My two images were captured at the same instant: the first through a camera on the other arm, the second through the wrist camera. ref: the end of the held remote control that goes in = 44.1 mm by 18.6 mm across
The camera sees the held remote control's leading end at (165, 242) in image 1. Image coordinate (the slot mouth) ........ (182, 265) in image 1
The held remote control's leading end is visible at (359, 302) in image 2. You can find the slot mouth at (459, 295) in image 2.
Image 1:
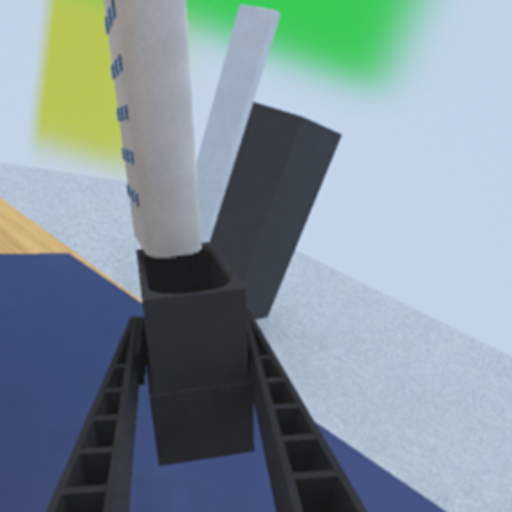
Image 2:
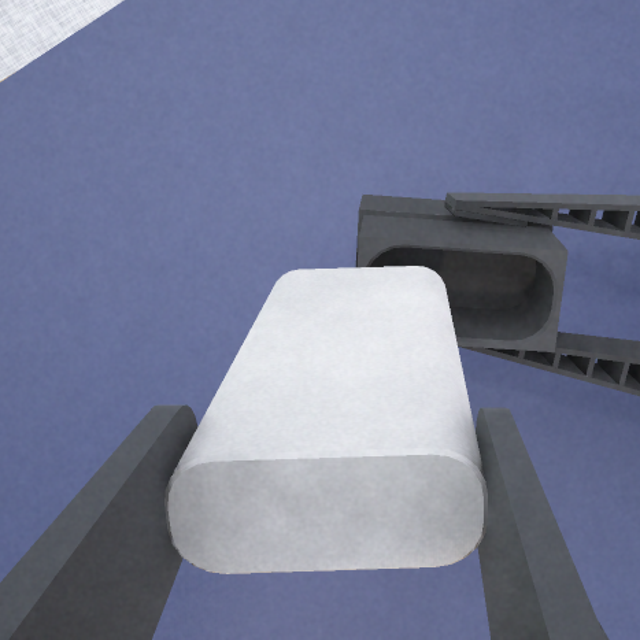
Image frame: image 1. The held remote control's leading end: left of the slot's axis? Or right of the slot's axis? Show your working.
Tip at (165, 242), slot at (182, 265)
Gap along the axis ≈ 1.8 mm
Pushed straight in, it lands at (165, 247)
Its miss has a component of 14.6 px left
Scale that way ≈ 2.97 px/mm
Offset = 14.6 / 2.97 = 4.9 mm
Answer: Left
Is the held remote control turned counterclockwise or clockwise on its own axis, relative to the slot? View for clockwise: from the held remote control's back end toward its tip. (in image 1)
Counterclockwise
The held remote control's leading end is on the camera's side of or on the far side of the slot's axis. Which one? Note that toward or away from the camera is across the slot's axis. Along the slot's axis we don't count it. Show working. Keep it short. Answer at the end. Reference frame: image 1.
Image 1: tip at (165, 242), slot at (182, 265)
Image 2: tip at (359, 302), slot at (459, 295)
Let g be the gap along the axis, d the offset away from image 1's camera, and s the offset to the right in image 1
s ≈ -4.9 mm
In image 1 it looks 8.8 mm out along the axis: 0.96 g + 0.28 d + 0.01 s = 8.8
In image 2 it looks -24.9 mm across the axis (right is positive): -0.92 d + 0.4 s = -24.9
Solving: g = 1.9 mm, d = 24.9 mm
Answer: Far side
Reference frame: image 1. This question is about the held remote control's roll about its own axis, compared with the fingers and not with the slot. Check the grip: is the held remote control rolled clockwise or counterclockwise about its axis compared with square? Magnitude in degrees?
Counterclockwise, 3 degrees
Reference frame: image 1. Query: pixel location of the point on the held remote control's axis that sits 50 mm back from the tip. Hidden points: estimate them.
(149, 77)
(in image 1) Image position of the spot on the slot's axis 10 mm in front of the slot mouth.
(179, 233)
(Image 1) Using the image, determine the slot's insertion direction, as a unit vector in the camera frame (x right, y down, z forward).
[0.06, 0.88, 0.47]
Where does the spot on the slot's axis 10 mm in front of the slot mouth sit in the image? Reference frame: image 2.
(462, 307)
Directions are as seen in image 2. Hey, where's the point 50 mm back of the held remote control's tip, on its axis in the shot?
(347, 379)
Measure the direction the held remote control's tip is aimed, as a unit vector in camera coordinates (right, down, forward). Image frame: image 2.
[-0.01, -0.29, 0.96]
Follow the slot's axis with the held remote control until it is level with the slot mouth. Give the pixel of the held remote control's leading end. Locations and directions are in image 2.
(360, 300)
